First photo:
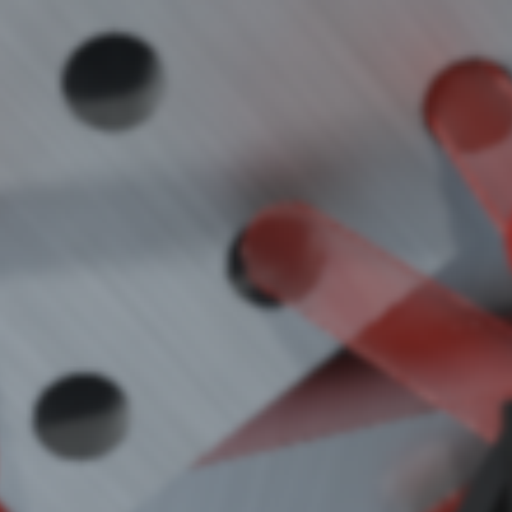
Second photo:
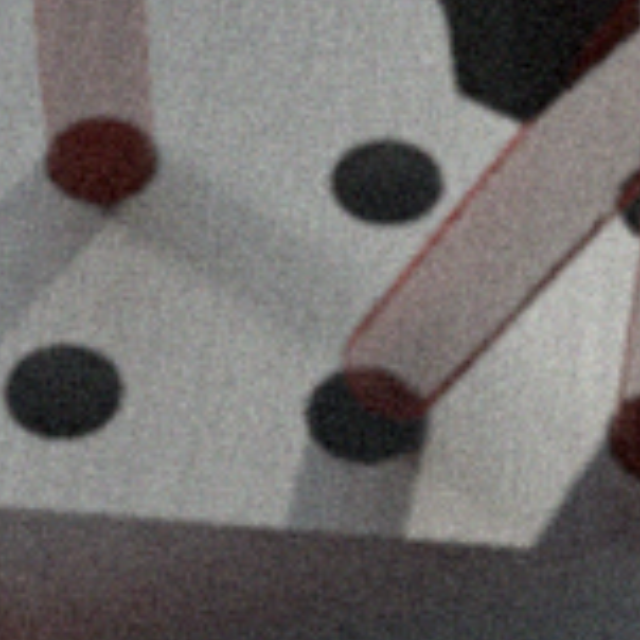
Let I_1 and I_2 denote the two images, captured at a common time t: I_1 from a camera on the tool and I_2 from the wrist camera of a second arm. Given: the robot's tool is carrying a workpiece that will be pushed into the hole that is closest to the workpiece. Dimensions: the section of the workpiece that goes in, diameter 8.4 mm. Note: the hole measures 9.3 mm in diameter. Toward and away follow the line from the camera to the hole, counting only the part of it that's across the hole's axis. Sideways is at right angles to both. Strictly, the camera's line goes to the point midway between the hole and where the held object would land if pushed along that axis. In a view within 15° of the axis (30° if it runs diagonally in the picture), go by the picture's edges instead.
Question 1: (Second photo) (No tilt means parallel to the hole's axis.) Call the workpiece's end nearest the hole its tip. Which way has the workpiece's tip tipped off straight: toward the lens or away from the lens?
Away from the lens, by 15°.
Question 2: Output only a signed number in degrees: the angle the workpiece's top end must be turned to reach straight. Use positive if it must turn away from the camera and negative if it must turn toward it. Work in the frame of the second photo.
15
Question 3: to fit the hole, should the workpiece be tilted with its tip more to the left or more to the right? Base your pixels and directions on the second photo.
right
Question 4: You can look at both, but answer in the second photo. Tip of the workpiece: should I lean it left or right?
Right.
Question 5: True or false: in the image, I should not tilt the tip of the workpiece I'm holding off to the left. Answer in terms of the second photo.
True
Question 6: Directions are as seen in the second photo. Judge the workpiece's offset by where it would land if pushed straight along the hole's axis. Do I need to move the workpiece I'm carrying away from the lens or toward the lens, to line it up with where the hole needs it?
I need to move it toward the lens.
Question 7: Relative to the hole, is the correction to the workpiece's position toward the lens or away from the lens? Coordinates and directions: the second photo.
Toward the lens
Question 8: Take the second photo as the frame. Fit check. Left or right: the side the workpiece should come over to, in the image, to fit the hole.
Left
